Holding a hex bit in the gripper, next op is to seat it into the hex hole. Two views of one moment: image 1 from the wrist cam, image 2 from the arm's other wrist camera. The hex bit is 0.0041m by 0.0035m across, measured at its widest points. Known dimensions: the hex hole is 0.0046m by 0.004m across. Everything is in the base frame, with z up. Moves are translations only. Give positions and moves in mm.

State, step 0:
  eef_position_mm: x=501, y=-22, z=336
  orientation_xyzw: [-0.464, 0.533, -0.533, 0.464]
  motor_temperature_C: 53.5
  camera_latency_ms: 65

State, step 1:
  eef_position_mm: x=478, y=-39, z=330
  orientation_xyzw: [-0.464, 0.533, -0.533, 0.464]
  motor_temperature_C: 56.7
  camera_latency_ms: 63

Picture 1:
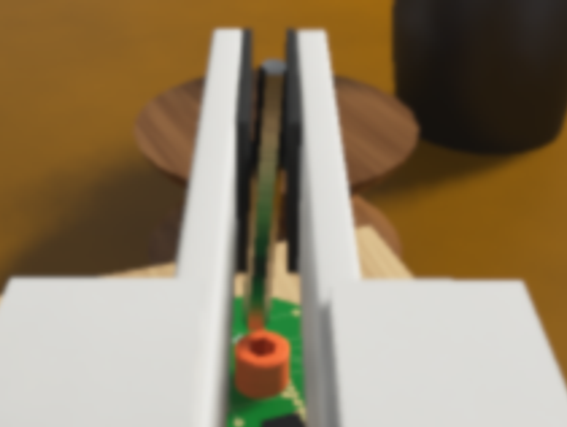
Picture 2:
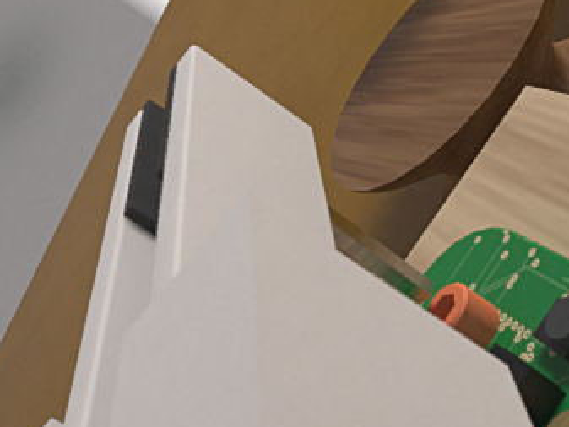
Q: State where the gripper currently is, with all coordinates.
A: x=478, y=-39, z=330

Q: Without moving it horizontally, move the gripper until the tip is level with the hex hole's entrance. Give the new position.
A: x=478, y=-39, z=328

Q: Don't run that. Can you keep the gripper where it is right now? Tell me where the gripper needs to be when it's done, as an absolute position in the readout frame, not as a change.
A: x=478, y=-39, z=330

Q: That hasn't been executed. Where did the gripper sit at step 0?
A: x=501, y=-22, z=336
